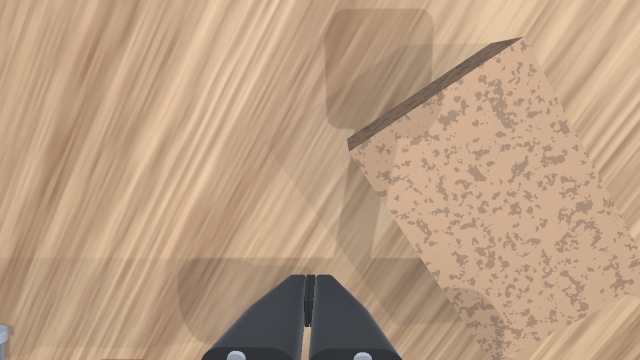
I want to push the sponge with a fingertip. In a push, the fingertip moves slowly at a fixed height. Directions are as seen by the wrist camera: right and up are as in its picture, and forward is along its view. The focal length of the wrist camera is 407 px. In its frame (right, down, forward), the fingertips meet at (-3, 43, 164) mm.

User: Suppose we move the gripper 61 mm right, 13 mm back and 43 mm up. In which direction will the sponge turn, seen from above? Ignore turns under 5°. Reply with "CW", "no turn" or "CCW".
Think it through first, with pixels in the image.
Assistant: The push goes from (311, 286) to (474, 180).
In the image, it goes mostly right.
The center of mass is at (491, 205). Projected to the push's height, it's at (485, 200).
The push's line passes above the center of mass.
Pushing right, above the center of mass, turns it clockwise.
Answer: CW

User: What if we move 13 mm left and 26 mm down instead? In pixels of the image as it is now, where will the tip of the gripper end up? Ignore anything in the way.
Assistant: (278, 350)

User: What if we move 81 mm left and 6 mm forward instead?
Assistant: (116, 283)
